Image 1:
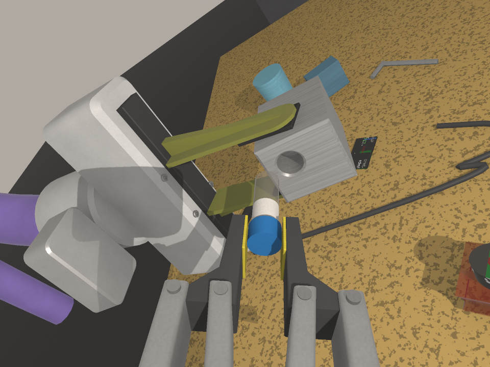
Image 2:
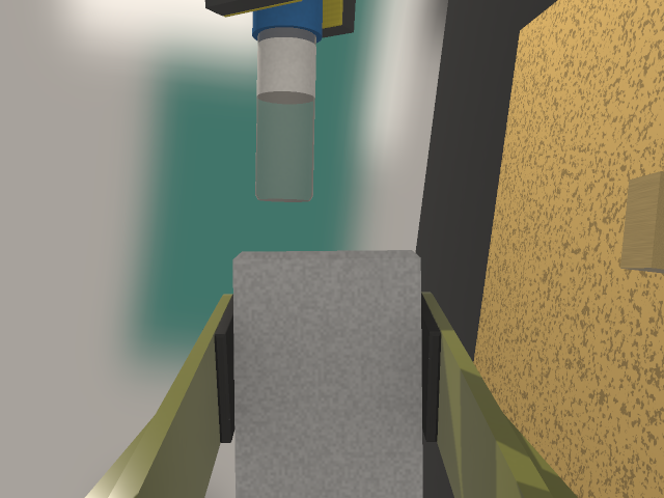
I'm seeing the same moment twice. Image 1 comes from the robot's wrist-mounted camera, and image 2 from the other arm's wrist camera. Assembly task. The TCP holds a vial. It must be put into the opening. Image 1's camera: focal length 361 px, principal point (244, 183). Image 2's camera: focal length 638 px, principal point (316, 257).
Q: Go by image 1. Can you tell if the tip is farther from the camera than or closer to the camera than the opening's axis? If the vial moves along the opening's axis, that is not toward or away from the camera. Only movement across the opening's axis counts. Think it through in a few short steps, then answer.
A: Image 1: tip at (266, 179), opening at (290, 163)
Image 2: tip at (284, 200), opening at (304, 251)
Let g be the gap along the axis, d the offset away from image 1's camera, and s the offset to the right in image 1
s ≈ -11.6 mm
In image 1 it looks 6.9 mm out along the axis: 0.56 g + 0.83 d + 0.05 s = 6.9
In image 2 it looks 10.2 mm out along the axis: 1.0 g = 10.2
Solving: g = 10.2 mm, d = 2.1 mm
So: Farther

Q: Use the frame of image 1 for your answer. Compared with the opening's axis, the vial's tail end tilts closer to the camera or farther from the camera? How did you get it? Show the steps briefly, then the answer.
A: If it were straight, the vial would be seen about 36° from end-on
It's seen about 38° from end-on
Its tail end leans 38 - 36 = 2° farther from the camera, so its tip points closer to the camera
So: Farther

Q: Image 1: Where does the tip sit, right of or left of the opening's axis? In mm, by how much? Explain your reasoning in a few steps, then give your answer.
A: Tip at (266, 179), opening at (290, 163)
Gap along the axis ≈ 10.2 mm
Pushed straight in, it lands at (267, 167)
Its miss has a component of 22.9 px left
Scale that way ≈ 1.97 px/mm
Offset = 22.9 / 1.97 = 11.6 mm
So: Left, 11.6 mm
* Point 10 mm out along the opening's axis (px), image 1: (290, 175)
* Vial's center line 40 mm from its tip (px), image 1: (264, 240)
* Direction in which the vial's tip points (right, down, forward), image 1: [0.07, -0.63, 0.77]
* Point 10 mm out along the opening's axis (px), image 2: (303, 205)
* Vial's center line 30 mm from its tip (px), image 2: (286, 50)
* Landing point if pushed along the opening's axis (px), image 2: (284, 251)

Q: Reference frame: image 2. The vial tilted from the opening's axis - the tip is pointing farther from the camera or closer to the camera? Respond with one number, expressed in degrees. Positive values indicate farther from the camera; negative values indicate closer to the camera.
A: 1

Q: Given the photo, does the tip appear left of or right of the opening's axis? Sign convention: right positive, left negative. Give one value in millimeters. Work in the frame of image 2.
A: -4.1

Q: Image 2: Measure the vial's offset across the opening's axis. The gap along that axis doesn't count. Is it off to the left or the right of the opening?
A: left
